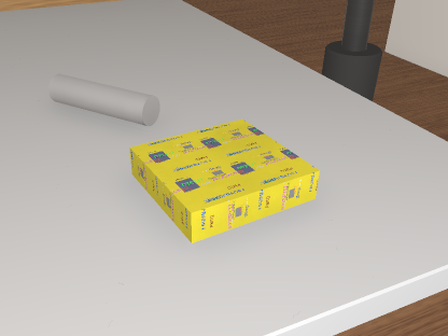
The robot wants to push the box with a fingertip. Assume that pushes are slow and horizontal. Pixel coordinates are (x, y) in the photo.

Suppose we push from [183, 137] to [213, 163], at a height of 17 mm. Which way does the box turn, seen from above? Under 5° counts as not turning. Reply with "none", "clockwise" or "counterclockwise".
none
